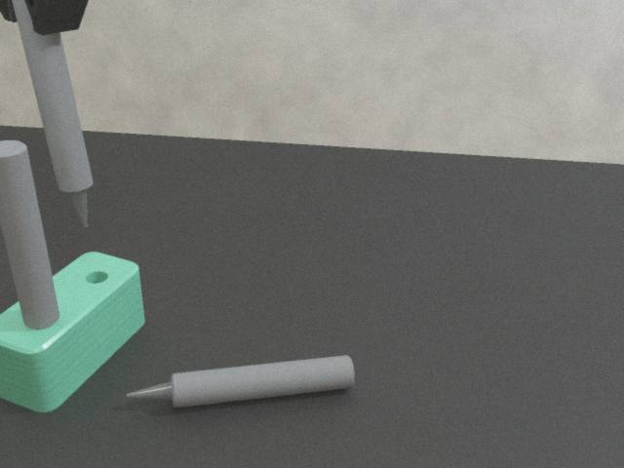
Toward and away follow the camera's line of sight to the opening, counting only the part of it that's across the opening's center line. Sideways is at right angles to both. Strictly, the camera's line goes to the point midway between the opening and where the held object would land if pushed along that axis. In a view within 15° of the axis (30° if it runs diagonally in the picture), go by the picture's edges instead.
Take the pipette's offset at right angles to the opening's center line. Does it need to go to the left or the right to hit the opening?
right
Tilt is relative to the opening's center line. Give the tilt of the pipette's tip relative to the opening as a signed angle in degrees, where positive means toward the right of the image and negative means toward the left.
+4°
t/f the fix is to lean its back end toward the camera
true
